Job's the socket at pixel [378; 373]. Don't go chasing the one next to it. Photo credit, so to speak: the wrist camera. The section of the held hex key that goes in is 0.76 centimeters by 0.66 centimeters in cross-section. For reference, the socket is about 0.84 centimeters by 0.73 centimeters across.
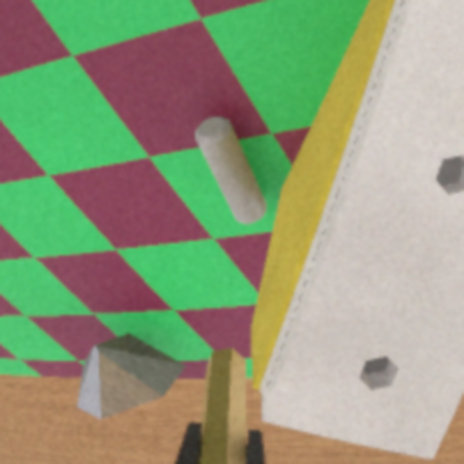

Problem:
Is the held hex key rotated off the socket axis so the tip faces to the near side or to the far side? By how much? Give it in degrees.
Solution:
0 deg
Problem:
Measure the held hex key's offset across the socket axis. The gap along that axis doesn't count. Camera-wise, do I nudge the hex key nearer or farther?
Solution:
farther
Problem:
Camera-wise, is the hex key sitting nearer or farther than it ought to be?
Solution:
nearer
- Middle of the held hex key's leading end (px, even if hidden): [226, 363]
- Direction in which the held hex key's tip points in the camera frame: [-0.05, -0.08, 1.00]
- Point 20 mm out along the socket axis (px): [396, 421]
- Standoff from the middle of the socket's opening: 8.3 mm
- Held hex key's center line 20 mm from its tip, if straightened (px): [223, 415]
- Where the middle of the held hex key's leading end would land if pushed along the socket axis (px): [227, 345]
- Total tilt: 0 deg
